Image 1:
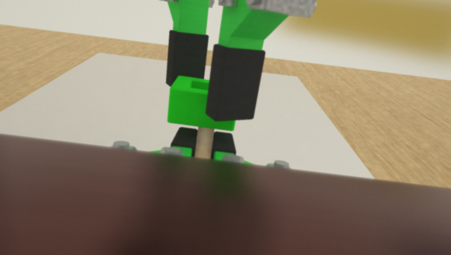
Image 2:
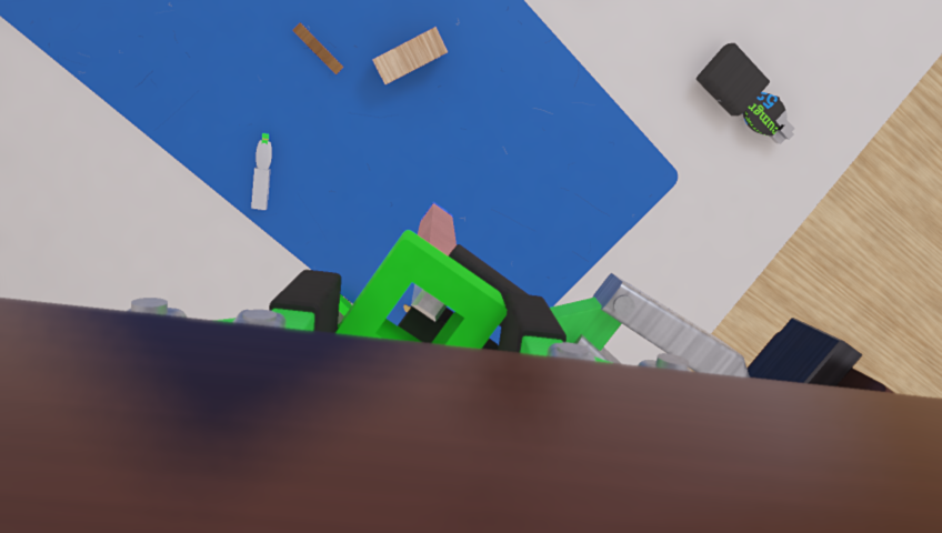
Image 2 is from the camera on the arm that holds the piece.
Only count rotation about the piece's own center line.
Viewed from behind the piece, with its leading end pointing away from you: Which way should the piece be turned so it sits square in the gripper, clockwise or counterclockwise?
Counterclockwise
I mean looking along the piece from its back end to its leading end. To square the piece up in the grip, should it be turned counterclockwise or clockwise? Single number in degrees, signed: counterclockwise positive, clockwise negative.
29
